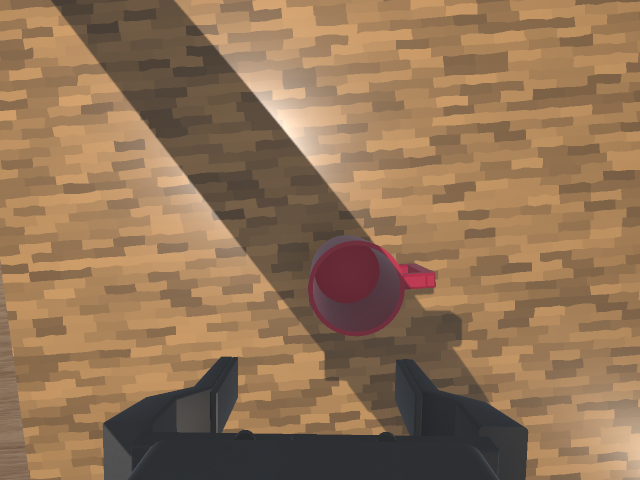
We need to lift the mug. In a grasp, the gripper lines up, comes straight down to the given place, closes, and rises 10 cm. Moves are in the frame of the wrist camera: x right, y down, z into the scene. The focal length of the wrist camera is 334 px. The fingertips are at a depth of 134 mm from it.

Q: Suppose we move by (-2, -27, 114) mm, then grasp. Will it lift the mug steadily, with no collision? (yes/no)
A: yes

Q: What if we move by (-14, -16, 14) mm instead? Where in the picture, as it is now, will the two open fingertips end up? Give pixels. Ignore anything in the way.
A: (213, 328) and (355, 330)

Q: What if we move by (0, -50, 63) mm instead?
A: (264, 248) and (371, 250)
